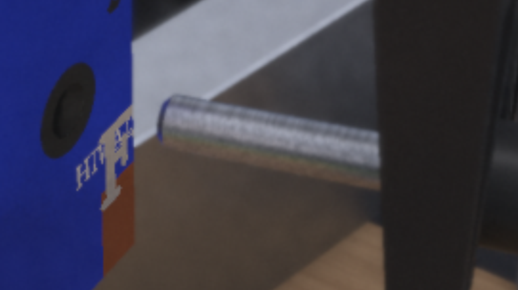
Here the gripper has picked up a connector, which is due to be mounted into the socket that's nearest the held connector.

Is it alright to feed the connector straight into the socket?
Not yet. Swing the connector's tail end 8° toward the bottom of the picture and 9° nearer to the camera, pivoting on its leading end. Shift the connector 1.8 mm toward the bottom of the picture and 2.0 mm further from the camera. Then slide it straight in.
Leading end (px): (162, 119)
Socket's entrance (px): (68, 110)
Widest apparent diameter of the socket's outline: 59 px
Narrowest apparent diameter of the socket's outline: 26 px
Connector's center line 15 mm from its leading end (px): (371, 159)
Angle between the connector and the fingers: 90°
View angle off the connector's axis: 76°
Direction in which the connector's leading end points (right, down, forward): [-0.90, -0.17, 0.41]
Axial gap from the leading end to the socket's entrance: 8.4 mm
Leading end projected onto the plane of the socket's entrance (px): (65, 85)
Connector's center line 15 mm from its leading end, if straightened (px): (355, 186)
